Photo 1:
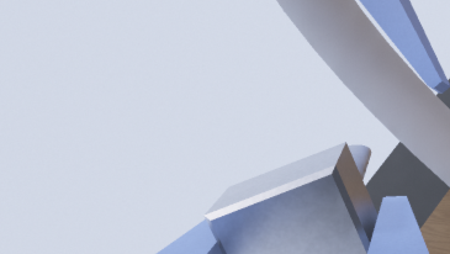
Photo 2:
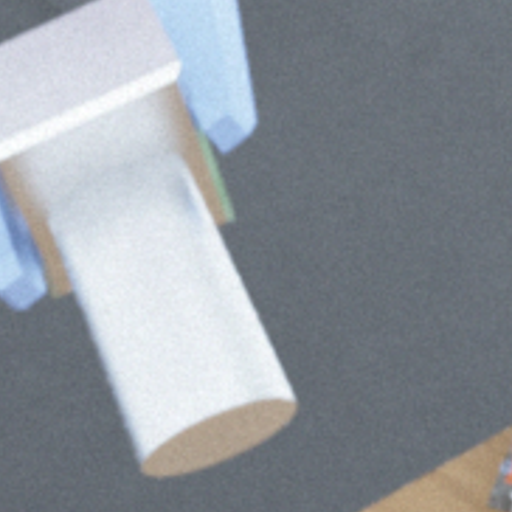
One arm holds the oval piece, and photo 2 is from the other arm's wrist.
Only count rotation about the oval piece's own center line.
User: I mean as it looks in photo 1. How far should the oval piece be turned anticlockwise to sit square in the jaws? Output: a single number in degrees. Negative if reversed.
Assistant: -18.3
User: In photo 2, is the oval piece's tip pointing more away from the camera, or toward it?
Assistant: Toward
